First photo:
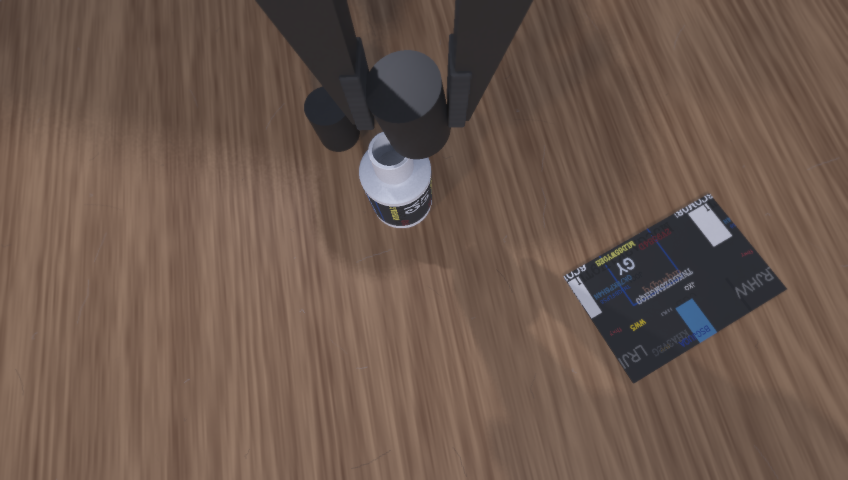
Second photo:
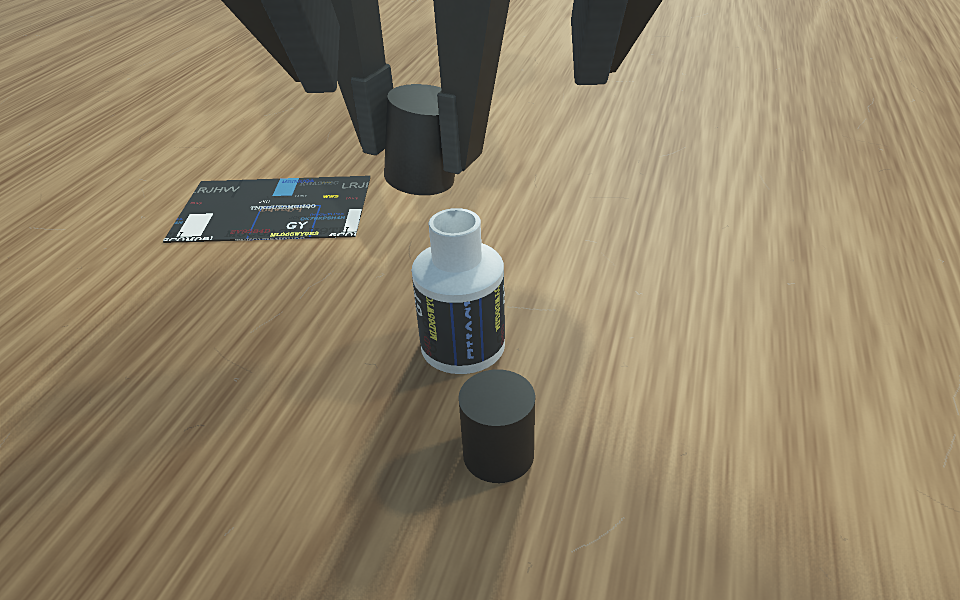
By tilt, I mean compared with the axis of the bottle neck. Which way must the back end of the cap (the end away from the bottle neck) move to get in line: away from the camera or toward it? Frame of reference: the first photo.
Away from the camera

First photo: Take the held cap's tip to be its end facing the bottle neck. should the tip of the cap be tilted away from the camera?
no

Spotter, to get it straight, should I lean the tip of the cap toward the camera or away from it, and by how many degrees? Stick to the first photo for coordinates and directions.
Toward the camera, 4°

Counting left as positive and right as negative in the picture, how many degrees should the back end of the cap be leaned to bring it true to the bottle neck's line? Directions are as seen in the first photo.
-9°

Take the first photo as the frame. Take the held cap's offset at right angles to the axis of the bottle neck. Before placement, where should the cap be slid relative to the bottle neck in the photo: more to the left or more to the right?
It should be slid more to the left.

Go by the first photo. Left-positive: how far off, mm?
-11.4 mm

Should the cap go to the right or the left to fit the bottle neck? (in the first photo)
It should go to the left.
